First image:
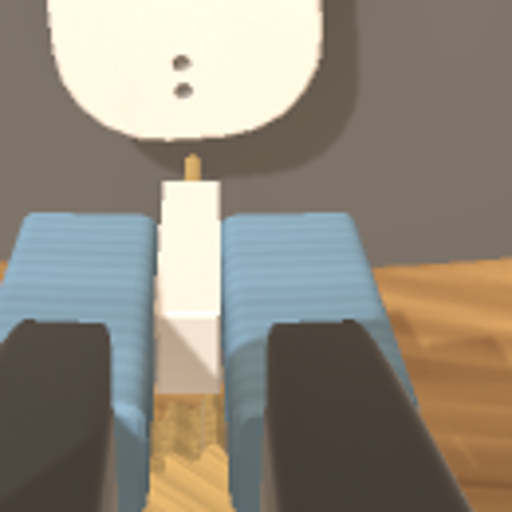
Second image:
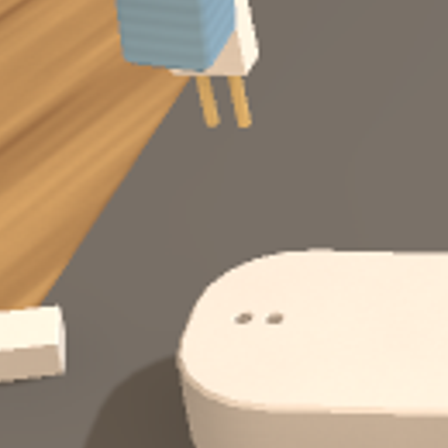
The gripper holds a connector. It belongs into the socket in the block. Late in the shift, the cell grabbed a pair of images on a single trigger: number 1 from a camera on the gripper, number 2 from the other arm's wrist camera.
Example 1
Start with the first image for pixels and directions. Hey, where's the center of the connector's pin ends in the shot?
(192, 178)
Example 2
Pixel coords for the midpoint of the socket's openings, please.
(182, 78)
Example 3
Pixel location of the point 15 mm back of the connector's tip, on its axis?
(189, 273)
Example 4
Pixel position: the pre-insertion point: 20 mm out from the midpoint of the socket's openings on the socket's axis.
(180, 153)
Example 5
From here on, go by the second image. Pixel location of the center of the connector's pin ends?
(228, 123)
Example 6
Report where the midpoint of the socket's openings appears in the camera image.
(258, 318)
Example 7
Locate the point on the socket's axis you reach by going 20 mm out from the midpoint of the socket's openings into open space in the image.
(234, 170)
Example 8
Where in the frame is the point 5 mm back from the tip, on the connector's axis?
(219, 82)
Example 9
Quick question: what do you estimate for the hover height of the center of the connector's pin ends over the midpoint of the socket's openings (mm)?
27
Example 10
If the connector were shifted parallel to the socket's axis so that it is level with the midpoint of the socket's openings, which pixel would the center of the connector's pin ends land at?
(260, 324)
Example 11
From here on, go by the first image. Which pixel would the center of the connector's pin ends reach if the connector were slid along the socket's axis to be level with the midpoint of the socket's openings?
(193, 73)
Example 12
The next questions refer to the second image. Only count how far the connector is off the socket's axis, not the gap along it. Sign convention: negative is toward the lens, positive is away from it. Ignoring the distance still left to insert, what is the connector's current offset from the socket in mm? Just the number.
-1
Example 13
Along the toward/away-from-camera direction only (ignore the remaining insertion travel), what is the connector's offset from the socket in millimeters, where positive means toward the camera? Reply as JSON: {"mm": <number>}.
{"mm": 1}
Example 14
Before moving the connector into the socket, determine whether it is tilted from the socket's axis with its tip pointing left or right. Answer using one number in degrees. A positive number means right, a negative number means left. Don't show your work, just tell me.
3
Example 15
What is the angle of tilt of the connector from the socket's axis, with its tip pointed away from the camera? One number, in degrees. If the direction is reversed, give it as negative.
-2
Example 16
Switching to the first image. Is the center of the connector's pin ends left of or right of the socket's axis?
right
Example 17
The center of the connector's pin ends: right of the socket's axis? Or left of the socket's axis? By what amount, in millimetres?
1 mm right
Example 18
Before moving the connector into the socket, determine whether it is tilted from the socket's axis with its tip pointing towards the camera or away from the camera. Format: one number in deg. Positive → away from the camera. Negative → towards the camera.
-3
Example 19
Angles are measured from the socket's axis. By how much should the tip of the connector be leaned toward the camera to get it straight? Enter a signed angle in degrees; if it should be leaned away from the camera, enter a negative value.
-3°
